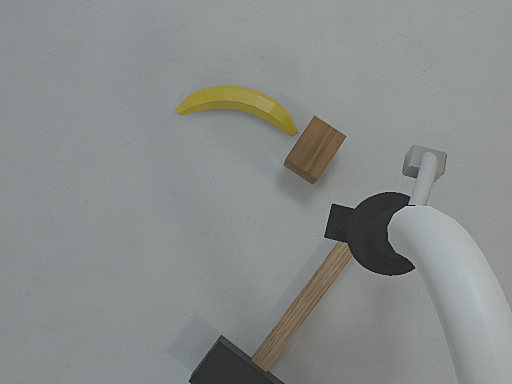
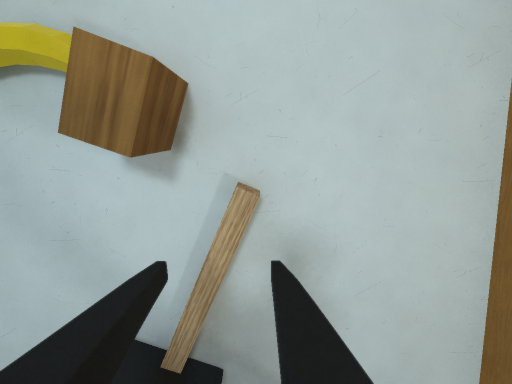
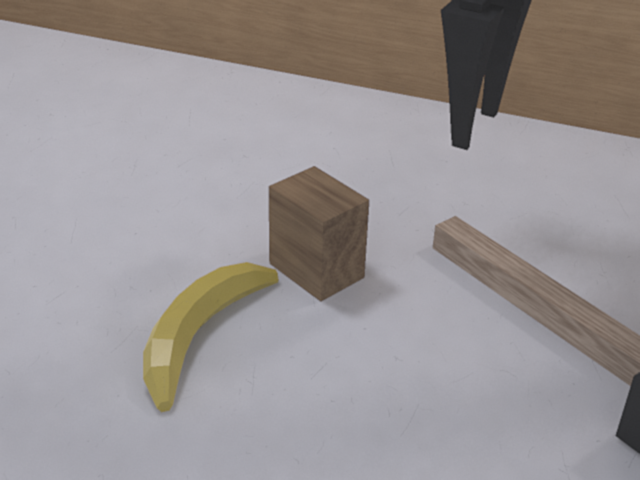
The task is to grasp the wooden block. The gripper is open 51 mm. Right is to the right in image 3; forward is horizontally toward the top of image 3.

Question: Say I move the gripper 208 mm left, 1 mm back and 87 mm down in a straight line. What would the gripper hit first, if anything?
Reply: The wooden block
